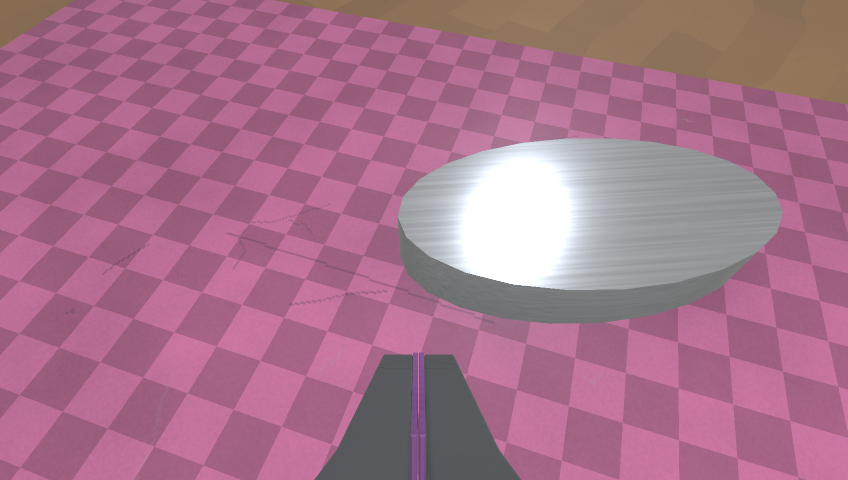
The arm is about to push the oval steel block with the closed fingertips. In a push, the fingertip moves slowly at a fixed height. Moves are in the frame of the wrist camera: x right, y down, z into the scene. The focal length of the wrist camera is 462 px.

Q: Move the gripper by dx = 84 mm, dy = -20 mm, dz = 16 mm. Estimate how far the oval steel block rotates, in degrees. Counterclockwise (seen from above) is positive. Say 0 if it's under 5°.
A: 0

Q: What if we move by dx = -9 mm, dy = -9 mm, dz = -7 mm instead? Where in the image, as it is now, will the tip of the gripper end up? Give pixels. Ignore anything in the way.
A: (372, 356)

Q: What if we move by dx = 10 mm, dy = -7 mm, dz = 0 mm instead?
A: (464, 356)
